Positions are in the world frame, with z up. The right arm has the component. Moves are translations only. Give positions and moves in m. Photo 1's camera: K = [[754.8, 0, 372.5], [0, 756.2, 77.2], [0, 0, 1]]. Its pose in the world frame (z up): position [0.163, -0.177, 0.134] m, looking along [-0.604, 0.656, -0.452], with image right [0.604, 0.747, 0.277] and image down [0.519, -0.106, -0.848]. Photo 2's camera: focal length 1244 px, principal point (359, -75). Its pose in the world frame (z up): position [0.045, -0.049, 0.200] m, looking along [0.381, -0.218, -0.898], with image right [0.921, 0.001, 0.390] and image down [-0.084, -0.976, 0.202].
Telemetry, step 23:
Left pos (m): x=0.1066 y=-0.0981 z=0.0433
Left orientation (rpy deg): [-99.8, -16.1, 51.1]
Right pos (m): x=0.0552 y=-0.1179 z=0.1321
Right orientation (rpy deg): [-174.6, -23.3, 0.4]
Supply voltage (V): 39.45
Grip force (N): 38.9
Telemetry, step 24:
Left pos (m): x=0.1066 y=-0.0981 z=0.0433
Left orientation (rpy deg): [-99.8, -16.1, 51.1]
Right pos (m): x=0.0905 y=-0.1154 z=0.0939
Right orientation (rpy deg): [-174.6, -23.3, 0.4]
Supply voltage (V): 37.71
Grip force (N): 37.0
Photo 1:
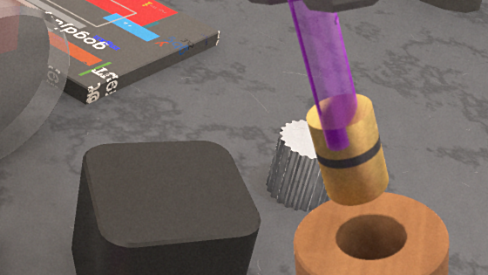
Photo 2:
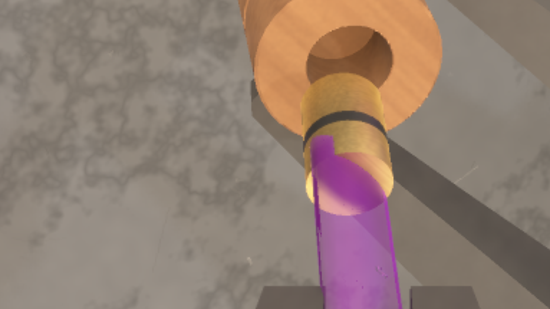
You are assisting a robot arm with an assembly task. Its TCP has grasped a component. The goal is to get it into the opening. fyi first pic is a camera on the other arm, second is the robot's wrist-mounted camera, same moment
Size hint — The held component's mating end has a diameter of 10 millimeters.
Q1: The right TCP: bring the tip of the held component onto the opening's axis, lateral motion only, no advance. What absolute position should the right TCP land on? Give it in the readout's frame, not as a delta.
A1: x=0.0930 y=-0.1152 z=0.0945
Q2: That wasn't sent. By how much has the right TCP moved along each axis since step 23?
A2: x=0.0353 y=0.0025 z=-0.0382
